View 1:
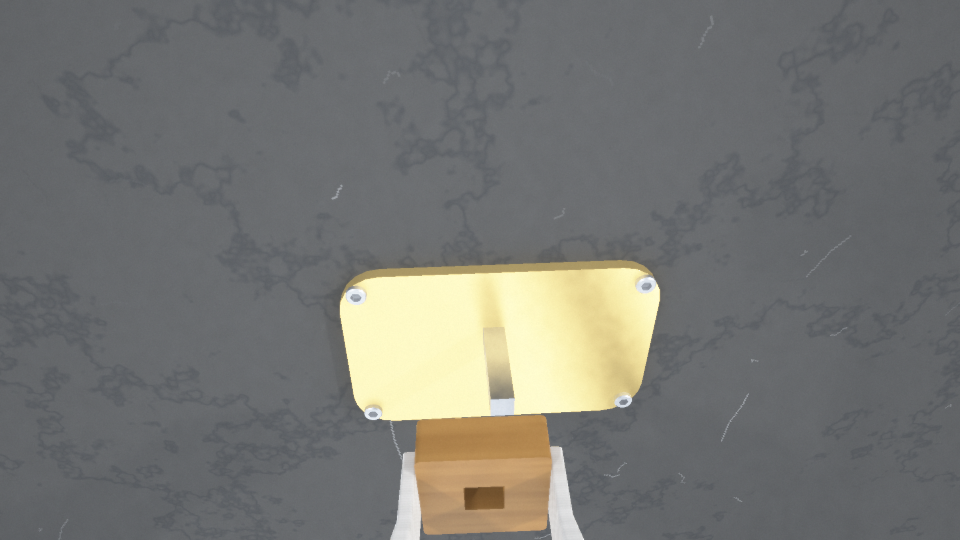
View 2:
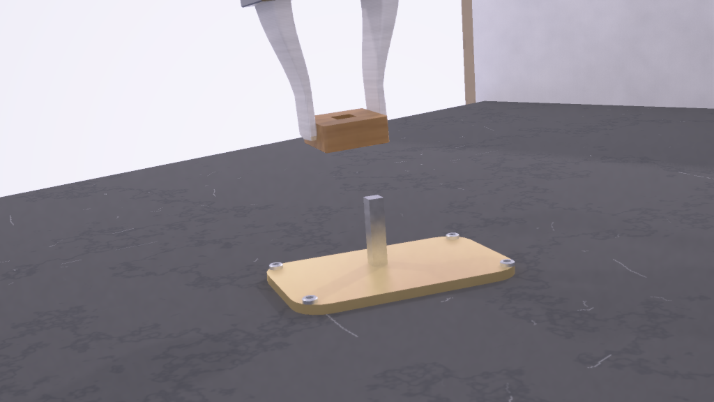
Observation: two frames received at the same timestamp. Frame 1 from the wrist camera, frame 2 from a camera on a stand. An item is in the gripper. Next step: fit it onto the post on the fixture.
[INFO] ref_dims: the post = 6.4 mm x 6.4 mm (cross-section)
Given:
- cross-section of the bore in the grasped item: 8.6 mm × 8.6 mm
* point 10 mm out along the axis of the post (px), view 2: (371, 173)
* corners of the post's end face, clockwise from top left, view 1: (490, 399), (514, 398), (514, 414), (490, 415)
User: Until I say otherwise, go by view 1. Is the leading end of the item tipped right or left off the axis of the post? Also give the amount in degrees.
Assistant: 2° right
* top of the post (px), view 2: (373, 197)
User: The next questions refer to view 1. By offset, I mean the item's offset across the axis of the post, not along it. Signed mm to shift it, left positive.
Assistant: -6.0 mm
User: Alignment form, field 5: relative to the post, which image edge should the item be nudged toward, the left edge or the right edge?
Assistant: Right edge
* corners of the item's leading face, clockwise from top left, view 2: (303, 142), (364, 132), (390, 142), (325, 153)
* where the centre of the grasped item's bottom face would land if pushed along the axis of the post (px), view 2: (349, 195)
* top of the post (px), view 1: (502, 407)
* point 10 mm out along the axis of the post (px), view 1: (506, 437)
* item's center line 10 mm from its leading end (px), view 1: (484, 495)
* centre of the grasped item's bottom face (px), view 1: (482, 455)
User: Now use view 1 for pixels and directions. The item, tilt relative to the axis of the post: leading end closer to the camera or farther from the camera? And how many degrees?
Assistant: 2° closer
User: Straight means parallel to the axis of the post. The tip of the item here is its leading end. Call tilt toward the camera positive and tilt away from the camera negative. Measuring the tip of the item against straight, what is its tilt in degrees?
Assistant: +2°
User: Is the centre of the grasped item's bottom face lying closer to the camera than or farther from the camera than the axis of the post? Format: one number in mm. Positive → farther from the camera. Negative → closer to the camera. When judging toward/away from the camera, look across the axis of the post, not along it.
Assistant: -10.1
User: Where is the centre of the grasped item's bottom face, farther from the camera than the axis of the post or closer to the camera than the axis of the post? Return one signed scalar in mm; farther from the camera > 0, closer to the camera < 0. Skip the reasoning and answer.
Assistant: -10.1
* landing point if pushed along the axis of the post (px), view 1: (476, 383)
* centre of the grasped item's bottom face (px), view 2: (346, 142)
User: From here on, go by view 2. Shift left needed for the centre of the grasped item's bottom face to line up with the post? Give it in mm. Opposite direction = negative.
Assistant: -9.6
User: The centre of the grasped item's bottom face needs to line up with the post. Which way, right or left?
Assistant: right
